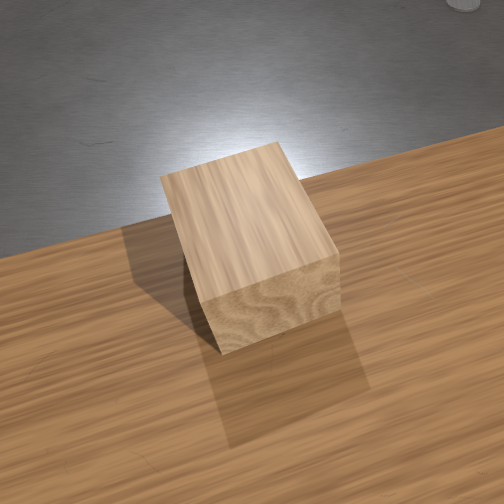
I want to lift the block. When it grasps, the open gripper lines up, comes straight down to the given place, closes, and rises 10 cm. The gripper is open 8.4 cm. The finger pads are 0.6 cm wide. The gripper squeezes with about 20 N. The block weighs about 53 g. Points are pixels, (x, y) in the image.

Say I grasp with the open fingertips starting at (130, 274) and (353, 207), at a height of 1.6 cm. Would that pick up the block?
Yes.
